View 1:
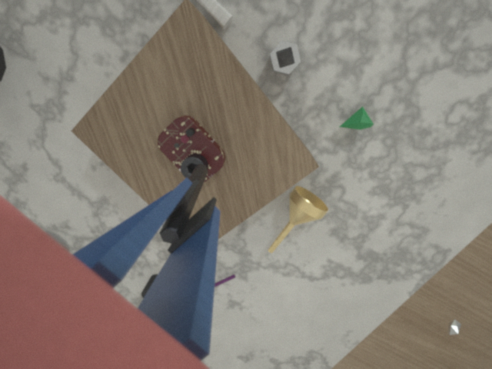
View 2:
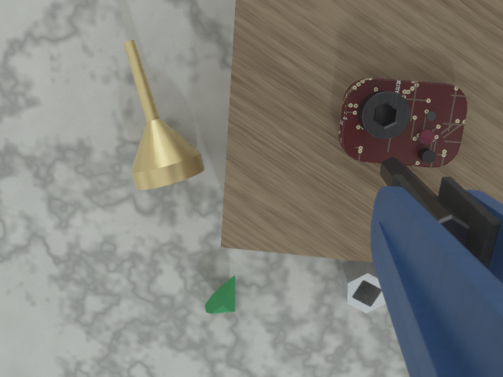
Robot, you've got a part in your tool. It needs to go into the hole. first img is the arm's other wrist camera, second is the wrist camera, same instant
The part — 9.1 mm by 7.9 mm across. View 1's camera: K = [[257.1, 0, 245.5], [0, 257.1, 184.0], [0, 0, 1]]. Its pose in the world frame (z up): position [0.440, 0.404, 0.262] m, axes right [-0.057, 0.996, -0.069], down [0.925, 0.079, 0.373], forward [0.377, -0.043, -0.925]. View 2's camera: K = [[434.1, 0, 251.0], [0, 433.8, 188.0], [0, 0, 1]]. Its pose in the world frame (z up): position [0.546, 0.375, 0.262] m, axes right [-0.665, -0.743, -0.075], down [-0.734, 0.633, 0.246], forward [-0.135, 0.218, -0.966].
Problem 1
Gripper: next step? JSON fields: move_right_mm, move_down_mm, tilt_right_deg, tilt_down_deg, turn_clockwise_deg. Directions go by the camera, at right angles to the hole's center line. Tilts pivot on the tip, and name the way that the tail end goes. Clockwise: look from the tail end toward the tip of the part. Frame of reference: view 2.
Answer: {"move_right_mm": 3.1, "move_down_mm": -16.8, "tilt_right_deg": 4, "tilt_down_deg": 0, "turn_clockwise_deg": 2}
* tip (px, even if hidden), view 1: [201, 169]
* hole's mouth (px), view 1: [192, 169]
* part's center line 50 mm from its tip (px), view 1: [183, 208]
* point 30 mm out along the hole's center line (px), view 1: [181, 183]
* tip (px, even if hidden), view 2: [391, 168]
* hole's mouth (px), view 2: [386, 115]
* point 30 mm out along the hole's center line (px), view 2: [405, 122]
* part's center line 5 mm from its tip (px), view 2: [393, 171]
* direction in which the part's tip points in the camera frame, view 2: [0.15, -0.24, 0.96]
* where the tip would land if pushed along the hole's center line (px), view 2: [375, 155]
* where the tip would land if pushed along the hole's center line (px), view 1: [210, 158]
